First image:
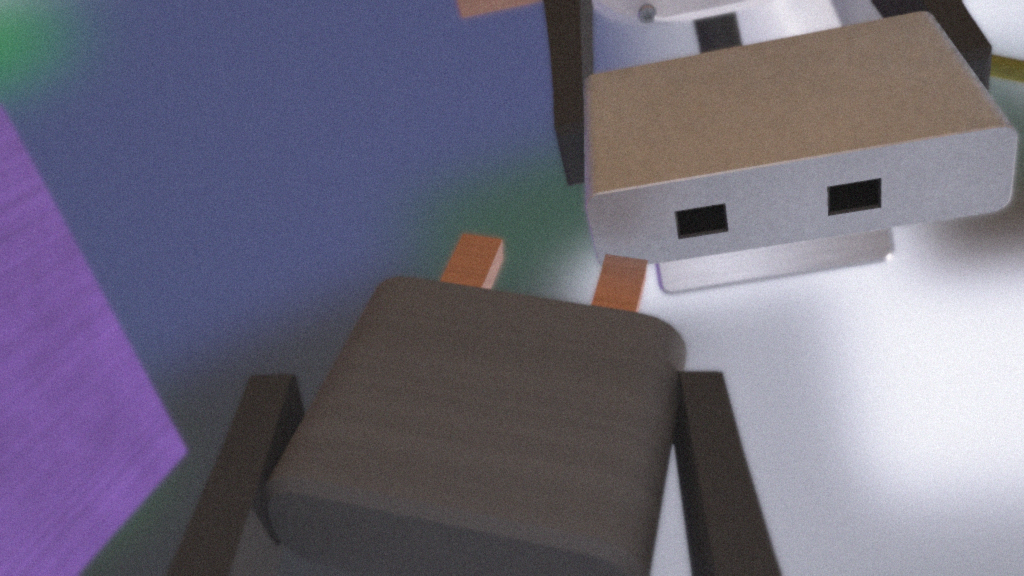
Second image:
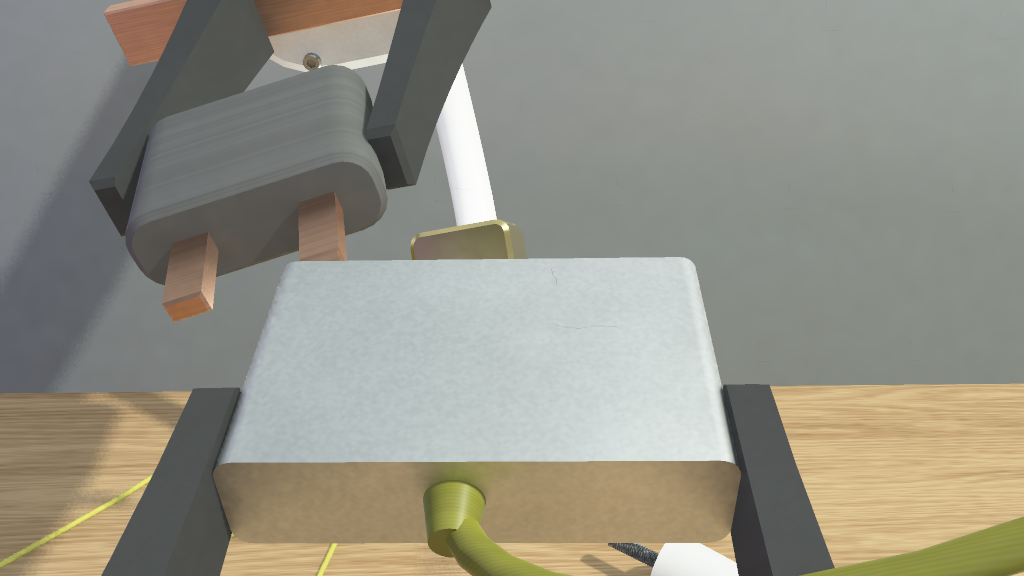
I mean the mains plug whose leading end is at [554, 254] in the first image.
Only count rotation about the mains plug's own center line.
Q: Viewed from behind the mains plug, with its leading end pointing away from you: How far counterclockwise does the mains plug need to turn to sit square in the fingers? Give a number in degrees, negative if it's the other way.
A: 0.9
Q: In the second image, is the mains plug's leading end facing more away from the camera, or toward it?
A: toward
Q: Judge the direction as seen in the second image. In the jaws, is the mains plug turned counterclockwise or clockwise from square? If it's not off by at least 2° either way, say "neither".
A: neither
